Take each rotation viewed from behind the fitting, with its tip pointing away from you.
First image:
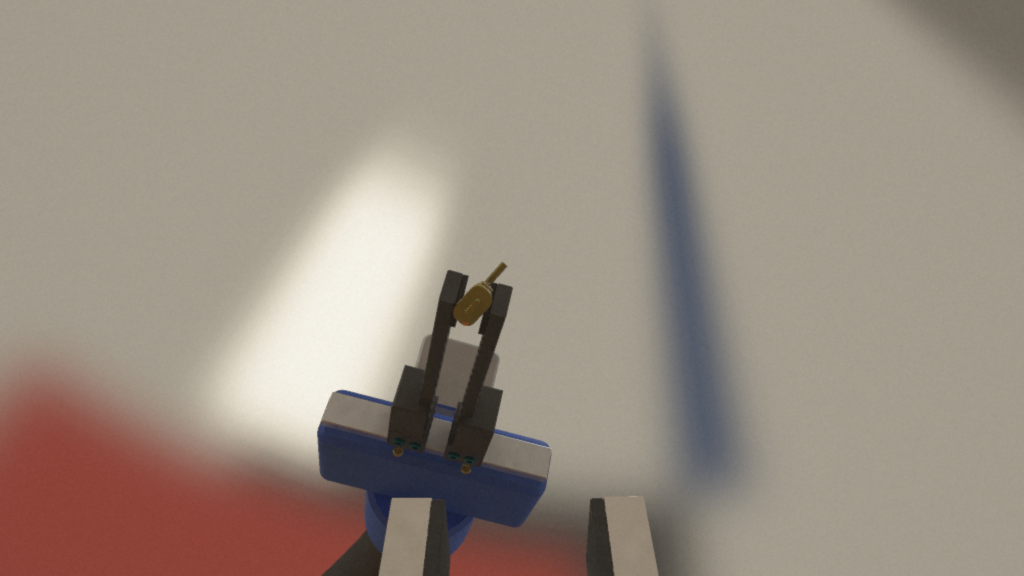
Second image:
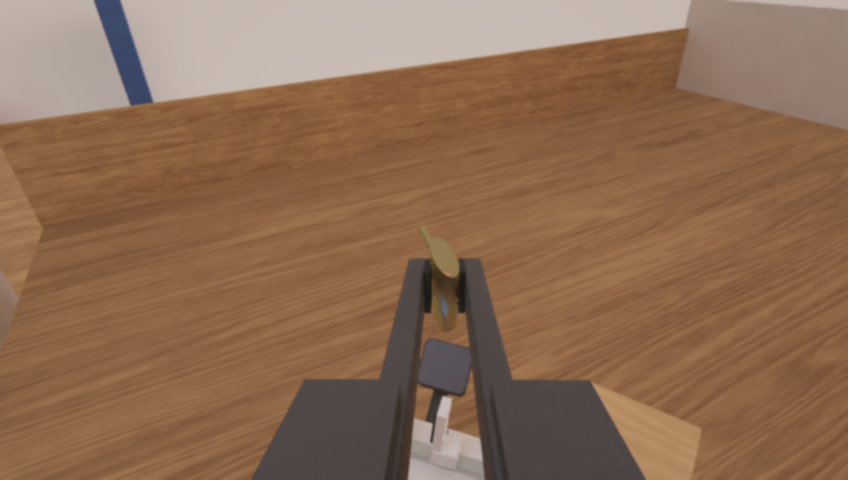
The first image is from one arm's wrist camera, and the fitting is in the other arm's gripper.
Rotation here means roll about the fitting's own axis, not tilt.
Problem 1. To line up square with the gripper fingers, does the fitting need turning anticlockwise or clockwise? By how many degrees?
Clockwise, 27 degrees
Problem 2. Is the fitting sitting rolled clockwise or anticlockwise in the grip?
Anticlockwise
